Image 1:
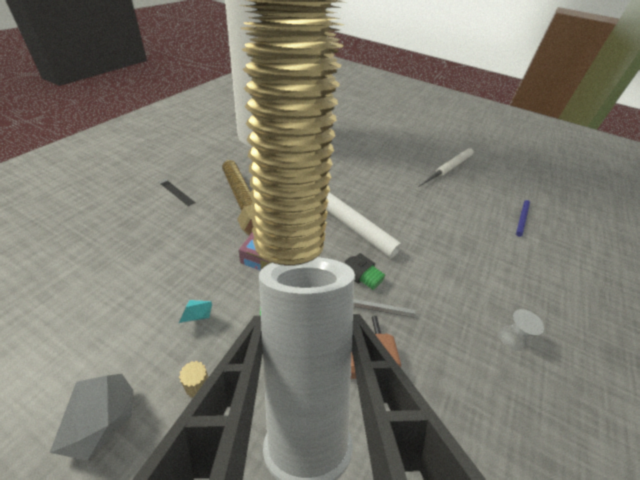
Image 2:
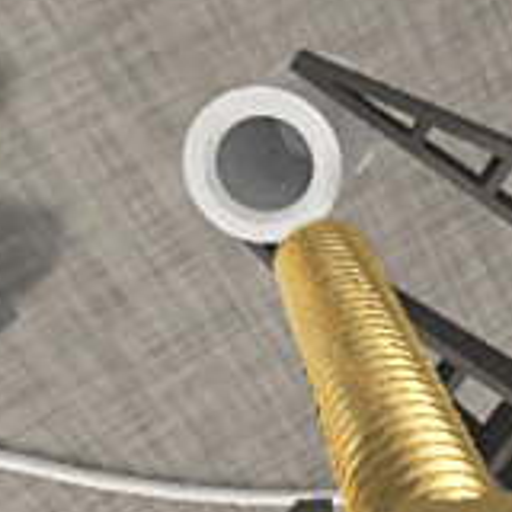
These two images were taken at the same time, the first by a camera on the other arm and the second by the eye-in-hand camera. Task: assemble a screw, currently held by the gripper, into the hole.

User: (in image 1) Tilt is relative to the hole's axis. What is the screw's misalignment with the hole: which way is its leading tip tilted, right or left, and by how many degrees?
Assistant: Left, 2 degrees
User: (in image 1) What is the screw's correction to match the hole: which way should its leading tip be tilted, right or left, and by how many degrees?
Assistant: Right, 2 degrees
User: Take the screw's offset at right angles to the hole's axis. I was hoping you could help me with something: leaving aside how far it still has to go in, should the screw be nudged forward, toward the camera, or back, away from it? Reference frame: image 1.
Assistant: back
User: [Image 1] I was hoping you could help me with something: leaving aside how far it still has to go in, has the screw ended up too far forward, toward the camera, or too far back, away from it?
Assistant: forward
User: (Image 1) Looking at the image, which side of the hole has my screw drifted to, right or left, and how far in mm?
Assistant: Left, 4.3 mm
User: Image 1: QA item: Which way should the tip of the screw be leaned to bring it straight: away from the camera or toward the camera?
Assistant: The tip should be leaned 19° toward the camera.
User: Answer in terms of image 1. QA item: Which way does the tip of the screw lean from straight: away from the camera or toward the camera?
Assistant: The tip leans 19° away from the camera.
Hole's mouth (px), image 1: (306, 272)
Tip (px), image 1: (289, 245)
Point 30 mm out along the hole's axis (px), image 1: (306, 165)
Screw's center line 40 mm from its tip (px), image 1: (292, 37)
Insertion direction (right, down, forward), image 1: [0.00, 0.96, 0.29]
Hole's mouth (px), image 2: (262, 166)
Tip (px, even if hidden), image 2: (323, 260)
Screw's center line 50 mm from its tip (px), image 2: (386, 419)
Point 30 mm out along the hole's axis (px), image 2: (220, 201)
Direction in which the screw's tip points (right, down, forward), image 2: [-0.31, -0.38, 0.87]
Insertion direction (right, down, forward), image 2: [-0.02, -0.25, 0.97]
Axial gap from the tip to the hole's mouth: 13.6 mm
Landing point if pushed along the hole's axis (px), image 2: (335, 240)
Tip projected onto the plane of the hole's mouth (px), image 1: (290, 300)
